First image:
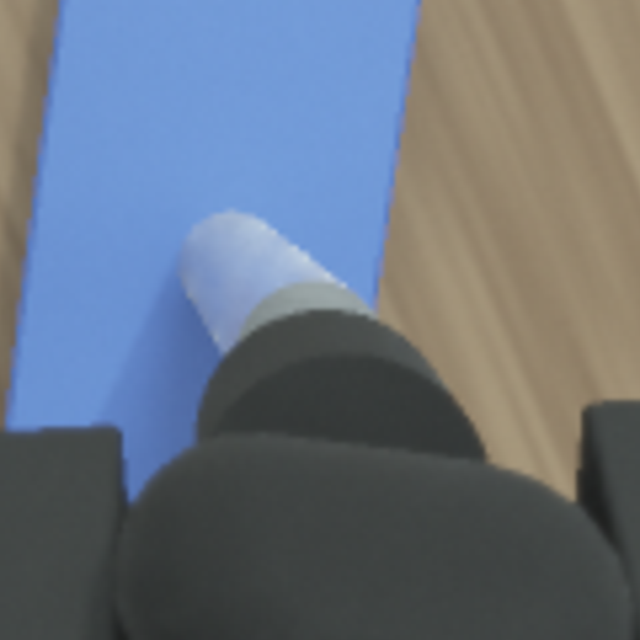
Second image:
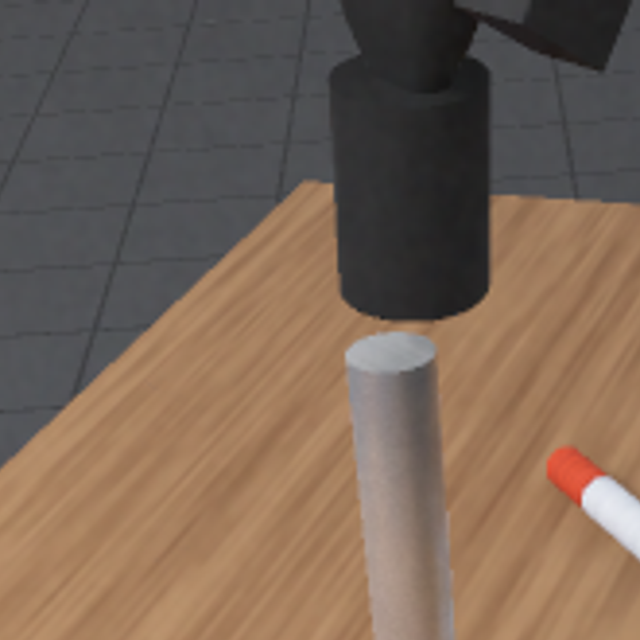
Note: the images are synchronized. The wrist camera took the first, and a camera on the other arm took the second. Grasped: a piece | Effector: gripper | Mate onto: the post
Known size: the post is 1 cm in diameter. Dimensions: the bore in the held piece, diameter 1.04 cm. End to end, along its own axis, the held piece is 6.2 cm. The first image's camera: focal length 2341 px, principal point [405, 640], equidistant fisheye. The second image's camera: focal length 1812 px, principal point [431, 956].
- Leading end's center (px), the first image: [324, 436]
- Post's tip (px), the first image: [311, 356]
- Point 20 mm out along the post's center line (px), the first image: [350, 400]
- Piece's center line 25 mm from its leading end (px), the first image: [348, 514]
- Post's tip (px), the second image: [390, 352]
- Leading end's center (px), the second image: [414, 288]
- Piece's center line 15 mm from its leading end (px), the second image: [411, 146]
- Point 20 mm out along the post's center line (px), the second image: [374, 162]
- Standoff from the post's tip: 5 mm
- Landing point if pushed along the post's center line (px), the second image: [418, 337]
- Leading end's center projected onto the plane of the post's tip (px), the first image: [314, 423]

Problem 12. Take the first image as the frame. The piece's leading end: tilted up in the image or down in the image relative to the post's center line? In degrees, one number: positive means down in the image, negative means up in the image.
0

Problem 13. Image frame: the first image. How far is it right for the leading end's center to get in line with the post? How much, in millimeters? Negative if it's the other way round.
0

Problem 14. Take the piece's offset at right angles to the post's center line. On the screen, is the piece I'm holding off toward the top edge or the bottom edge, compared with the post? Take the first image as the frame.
bottom

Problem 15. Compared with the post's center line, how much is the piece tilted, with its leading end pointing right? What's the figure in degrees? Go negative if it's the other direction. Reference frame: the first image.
4

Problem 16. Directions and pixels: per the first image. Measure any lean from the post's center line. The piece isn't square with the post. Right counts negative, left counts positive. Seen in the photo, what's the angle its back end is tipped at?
4°
